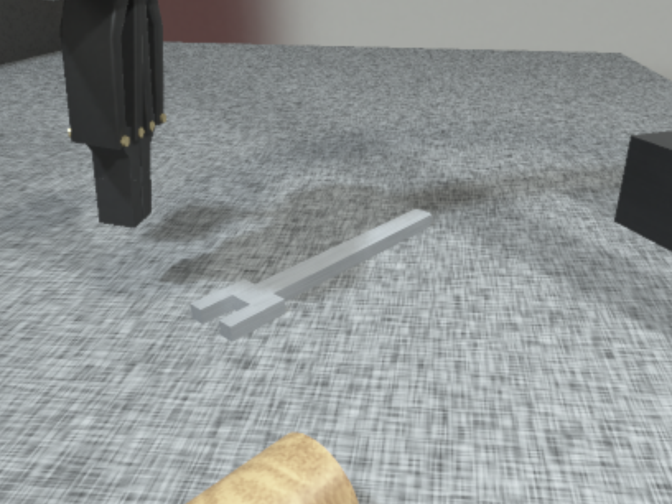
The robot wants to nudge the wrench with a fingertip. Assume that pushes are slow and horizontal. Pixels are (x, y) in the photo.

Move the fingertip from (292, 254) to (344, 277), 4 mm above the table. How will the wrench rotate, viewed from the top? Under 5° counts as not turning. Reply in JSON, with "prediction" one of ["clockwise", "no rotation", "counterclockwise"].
{"prediction": "counterclockwise"}
